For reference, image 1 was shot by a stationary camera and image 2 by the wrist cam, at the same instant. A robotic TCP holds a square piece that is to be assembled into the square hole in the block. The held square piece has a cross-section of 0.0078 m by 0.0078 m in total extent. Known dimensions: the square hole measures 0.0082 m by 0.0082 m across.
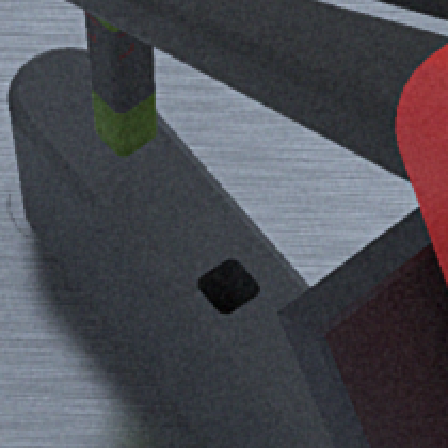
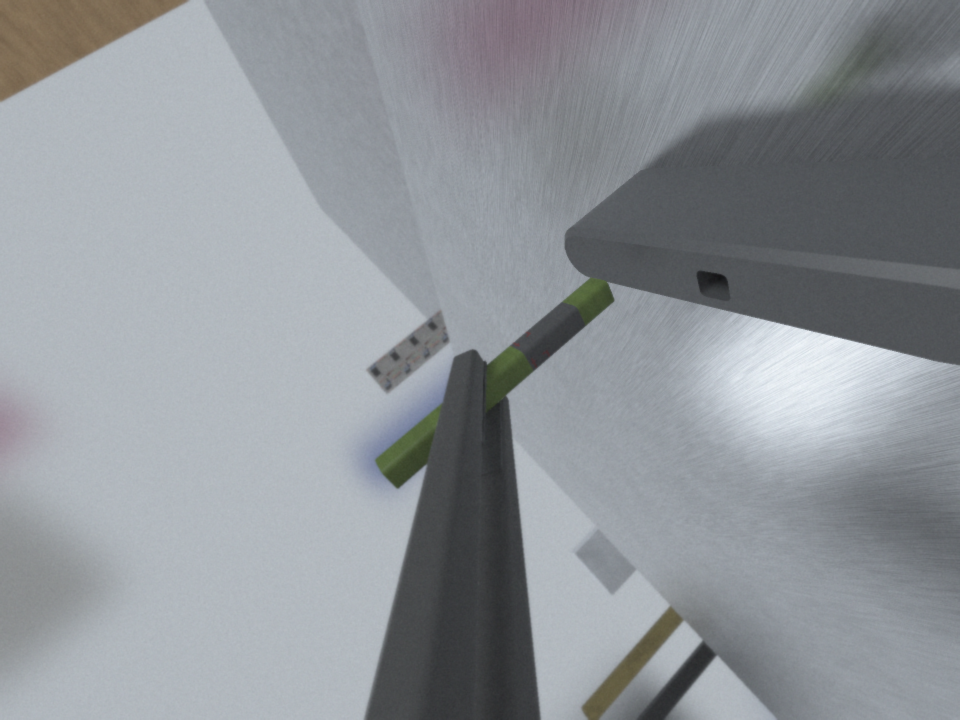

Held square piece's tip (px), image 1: x=126, y=132
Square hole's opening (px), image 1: x=228, y=286
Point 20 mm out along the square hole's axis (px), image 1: x=231, y=221
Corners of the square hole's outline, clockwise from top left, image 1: x=192, y=281, x=233, y=255, x=264, y=291, x=223, y=318
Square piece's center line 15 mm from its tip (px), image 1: x=122, y=75
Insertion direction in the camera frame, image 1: [-0.03, 0.43, 0.90]
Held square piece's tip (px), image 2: x=602, y=289
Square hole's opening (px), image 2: x=713, y=285
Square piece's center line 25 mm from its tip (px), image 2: x=539, y=343
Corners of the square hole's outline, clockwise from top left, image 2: x=695, y=269, x=726, y=274, x=731, y=302, x=700, y=295
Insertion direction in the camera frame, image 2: [0.74, -0.64, 0.20]
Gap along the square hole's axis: 0.0103 m
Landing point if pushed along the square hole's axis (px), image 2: x=626, y=268
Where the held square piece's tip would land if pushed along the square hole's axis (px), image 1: x=128, y=167
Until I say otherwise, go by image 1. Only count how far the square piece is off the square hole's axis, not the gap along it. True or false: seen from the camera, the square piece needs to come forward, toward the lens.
True
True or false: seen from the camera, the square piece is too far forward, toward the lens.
False
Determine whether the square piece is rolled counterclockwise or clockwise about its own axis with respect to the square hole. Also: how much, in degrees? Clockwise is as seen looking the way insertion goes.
3 degrees counterclockwise
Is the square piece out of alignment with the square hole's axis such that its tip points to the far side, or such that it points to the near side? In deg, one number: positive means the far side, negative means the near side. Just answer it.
-1
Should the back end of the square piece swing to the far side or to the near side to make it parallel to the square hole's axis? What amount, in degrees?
1 degree to the near side
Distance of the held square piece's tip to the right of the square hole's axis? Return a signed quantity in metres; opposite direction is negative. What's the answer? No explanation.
-0.0160
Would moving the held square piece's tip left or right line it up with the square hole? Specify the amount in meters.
0.0160 m right
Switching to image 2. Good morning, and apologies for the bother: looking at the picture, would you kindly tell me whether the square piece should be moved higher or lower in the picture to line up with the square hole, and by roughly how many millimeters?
Lower, by 18.8 mm
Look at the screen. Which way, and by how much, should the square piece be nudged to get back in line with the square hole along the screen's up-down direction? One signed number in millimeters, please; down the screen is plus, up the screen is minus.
+18.8 mm
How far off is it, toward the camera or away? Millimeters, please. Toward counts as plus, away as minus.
-20.0 mm
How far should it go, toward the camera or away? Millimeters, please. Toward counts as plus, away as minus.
+20.0 mm
